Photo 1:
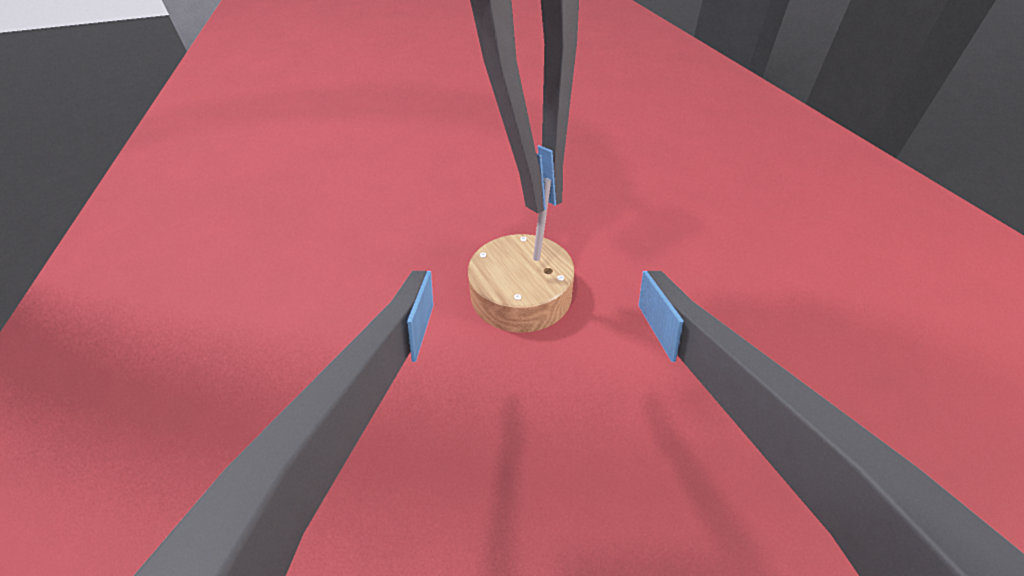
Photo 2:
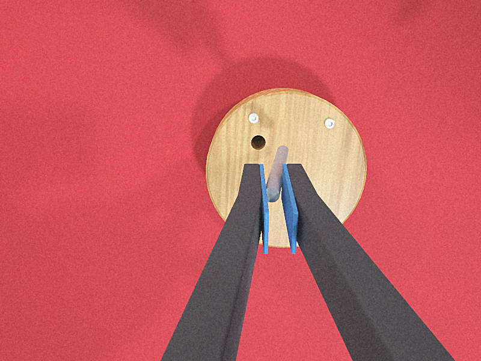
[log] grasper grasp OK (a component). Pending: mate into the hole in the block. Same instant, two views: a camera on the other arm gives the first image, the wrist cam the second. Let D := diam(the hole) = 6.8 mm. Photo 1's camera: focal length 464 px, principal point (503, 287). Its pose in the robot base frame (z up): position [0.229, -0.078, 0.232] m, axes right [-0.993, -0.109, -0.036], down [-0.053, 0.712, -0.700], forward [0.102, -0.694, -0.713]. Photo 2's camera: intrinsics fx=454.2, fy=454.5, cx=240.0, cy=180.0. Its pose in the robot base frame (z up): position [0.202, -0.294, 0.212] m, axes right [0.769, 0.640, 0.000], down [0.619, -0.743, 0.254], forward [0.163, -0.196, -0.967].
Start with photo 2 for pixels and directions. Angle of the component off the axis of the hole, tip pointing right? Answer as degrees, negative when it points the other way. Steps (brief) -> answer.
Tip at (282, 151)
50 mm back along its center line: (273, 187)
If it were straight, that would be at (296, 181)
The difference has a component of 23.1 px left
At about 3.12 px/mm, that's 23.1 / 3.12 = 7.4 mm
Its back end leans asin(7.4 / 50) = 9° that way, so its tip points right
=> 9
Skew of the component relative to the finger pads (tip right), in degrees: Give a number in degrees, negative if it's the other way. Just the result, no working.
9
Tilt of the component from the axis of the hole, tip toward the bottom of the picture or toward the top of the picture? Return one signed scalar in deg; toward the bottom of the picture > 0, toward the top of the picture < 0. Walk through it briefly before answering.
Tip at (282, 151)
50 mm back along its center line: (273, 187)
If it were straight, that would be at (296, 181)
The difference has a component of 6.5 px toward the bottom of the picture
At about 3.01 px/mm, that's 6.5 / 3.01 = 2.2 mm
Its back end leans asin(2.2 / 50) = 3° that way, so its tip points toward the top of the picture
=> -3
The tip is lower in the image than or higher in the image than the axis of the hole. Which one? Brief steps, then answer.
Tip at (282, 151), hole at (258, 142)
Gap along the axis ≈ 16.1 mm
Pushed straight in, it lands at (279, 144)
Its miss has a component of 1.8 px toward the bottom of the picture
Scale that way ≈ 2.15 px/mm
Offset = 1.8 / 2.15 = 0.8 mm
=> lower
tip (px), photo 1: (536, 258)
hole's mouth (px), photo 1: (548, 271)
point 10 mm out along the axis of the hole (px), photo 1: (548, 260)
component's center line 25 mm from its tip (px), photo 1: (540, 226)
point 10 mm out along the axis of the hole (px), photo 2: (259, 146)
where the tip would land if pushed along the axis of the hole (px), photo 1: (536, 276)
